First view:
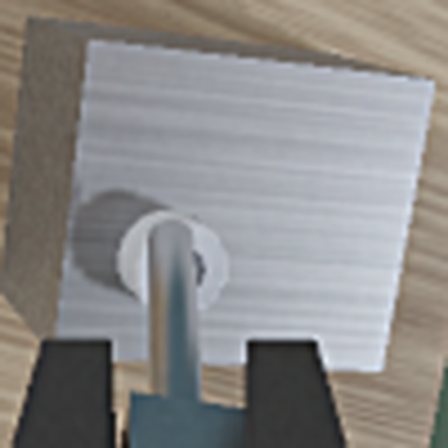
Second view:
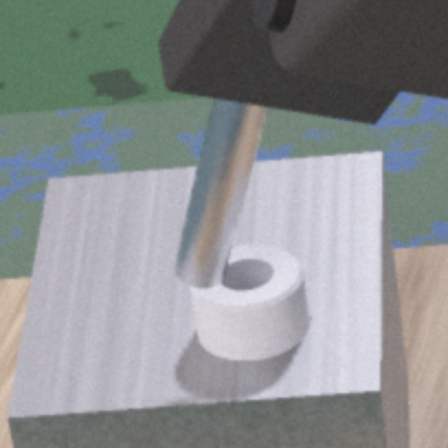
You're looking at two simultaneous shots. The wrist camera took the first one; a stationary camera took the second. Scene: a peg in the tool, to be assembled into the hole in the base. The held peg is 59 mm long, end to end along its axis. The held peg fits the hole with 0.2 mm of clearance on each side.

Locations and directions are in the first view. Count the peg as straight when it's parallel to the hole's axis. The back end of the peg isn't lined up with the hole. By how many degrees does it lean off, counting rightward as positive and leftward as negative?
-17°
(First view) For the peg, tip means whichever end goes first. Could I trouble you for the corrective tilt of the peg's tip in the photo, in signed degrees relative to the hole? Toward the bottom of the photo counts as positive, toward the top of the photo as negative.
+15°
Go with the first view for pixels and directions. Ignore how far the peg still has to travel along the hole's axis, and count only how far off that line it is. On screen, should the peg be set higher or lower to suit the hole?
lower
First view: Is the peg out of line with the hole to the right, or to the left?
left
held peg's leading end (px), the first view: (171, 239)
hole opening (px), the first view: (182, 271)
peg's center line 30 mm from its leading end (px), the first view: (175, 403)
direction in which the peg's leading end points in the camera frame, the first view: [-0.02, -0.59, 0.81]
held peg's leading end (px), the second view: (199, 268)
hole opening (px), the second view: (246, 274)
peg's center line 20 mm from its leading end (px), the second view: (236, 120)
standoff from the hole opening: 2.9 mm
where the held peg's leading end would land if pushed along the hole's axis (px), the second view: (203, 294)
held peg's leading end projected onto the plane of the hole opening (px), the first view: (162, 233)
